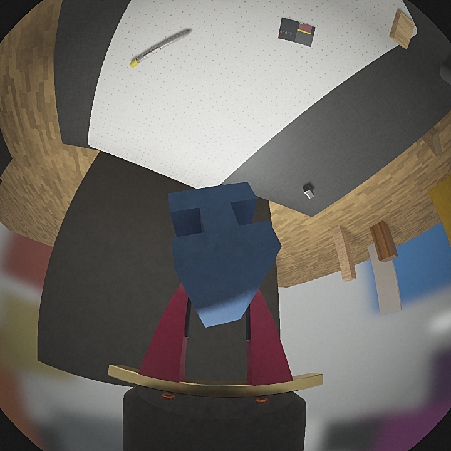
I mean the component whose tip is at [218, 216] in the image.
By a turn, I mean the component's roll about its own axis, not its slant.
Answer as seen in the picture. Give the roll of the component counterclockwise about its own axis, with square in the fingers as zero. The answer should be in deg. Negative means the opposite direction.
+16
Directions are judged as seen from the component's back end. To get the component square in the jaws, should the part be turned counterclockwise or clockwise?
Counterclockwise
